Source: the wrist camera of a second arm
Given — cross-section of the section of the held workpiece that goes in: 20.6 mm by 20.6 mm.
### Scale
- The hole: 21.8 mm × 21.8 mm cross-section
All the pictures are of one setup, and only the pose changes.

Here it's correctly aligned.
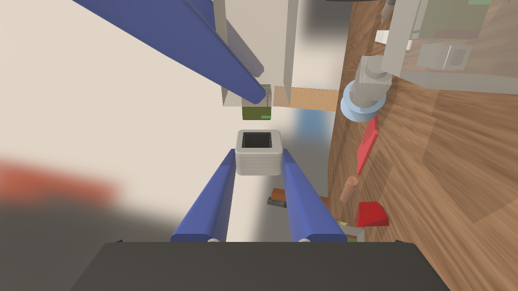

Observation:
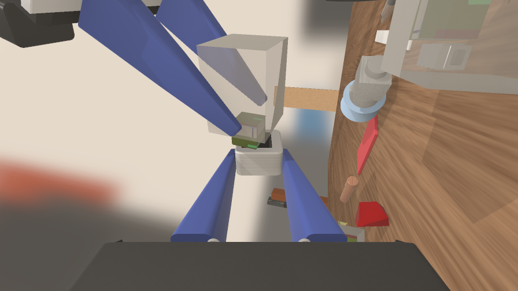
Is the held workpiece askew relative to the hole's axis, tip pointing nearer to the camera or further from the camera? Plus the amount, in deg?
0°
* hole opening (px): (257, 139)
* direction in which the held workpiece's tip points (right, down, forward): [0.00, 0.83, 0.56]
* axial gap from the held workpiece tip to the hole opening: 0.1 mm

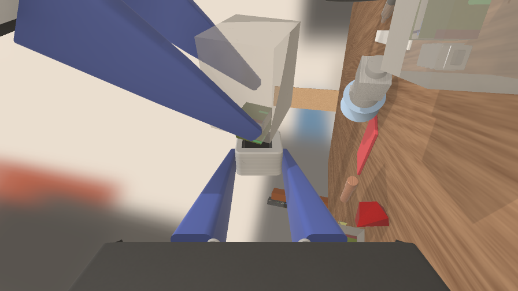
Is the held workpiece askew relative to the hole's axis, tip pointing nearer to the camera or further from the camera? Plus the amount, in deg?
9° further
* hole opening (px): (257, 139)
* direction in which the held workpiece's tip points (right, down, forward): [0.00, 0.73, 0.68]
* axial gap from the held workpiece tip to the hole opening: 10.1 mm

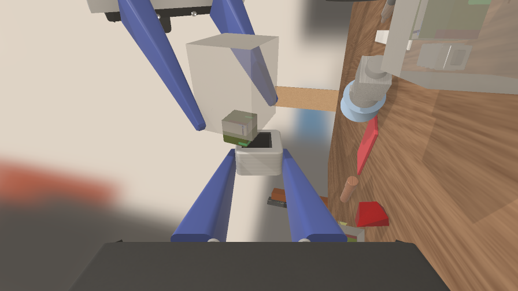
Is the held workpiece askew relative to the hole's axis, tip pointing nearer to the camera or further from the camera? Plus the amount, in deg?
0°
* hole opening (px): (257, 139)
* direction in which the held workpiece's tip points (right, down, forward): [0.00, 0.83, 0.56]
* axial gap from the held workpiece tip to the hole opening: 0.2 mm

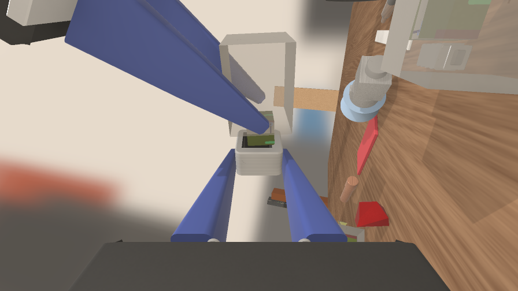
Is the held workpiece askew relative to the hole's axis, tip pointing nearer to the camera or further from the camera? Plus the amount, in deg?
1° nearer
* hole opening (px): (257, 139)
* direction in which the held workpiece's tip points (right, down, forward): [0.04, 0.84, 0.54]
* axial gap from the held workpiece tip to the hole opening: 1.7 mm

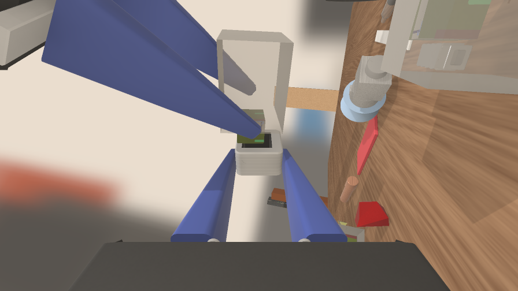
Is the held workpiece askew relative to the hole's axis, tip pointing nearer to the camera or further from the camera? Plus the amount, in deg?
1° nearer
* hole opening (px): (257, 139)
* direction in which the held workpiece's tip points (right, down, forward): [-0.05, 0.84, 0.54]
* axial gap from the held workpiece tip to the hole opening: 3.0 mm

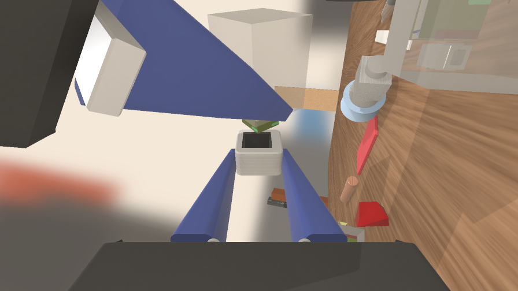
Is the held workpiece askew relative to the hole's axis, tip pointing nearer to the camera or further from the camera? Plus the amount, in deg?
3° further
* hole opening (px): (257, 139)
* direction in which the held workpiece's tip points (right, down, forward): [0.02, 0.80, 0.60]
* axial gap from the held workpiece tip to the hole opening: 14.9 mm

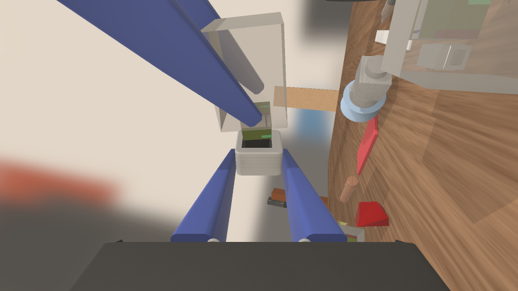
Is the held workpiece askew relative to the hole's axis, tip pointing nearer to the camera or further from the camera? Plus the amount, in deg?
2° further
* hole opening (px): (257, 139)
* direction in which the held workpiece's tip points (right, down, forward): [0.10, 0.80, 0.58]
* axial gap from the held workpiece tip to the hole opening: 12.6 mm
